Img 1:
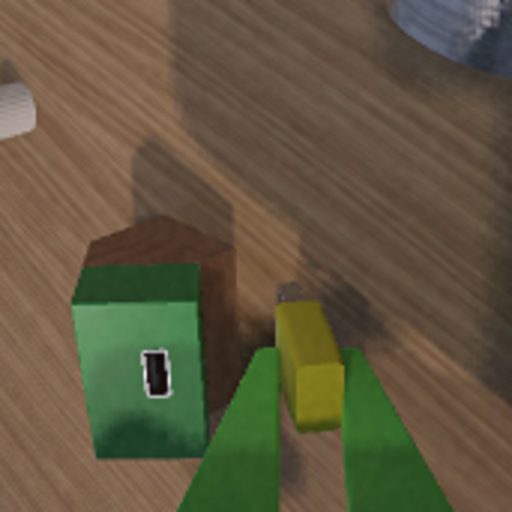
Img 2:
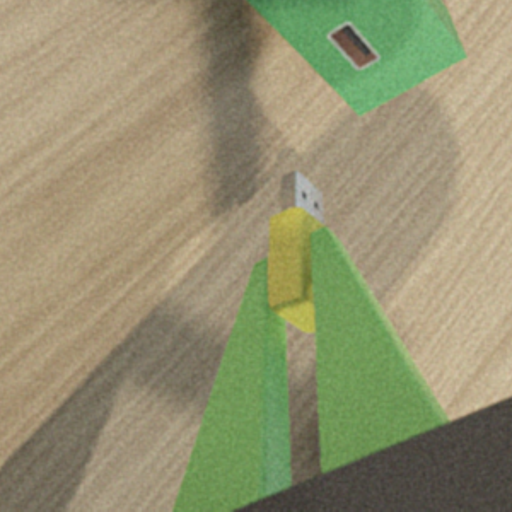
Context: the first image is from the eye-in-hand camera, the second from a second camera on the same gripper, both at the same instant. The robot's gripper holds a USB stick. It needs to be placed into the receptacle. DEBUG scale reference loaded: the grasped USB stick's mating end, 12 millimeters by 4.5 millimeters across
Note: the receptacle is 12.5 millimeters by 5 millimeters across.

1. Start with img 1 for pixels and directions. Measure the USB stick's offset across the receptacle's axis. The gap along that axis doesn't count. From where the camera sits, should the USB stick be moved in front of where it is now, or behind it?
behind
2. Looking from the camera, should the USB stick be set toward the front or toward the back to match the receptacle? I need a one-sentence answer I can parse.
It should be set toward the back.
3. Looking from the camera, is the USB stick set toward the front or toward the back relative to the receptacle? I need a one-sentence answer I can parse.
It is set toward the front.
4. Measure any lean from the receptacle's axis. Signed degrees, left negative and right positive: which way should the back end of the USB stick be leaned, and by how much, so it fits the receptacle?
-6°
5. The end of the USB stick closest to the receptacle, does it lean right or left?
It leans left.
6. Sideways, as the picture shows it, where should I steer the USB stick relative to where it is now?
Further left
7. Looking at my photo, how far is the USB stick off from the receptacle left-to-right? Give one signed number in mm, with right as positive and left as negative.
+29.5 mm
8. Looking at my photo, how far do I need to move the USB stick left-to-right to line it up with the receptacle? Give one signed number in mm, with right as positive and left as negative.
-29.5 mm
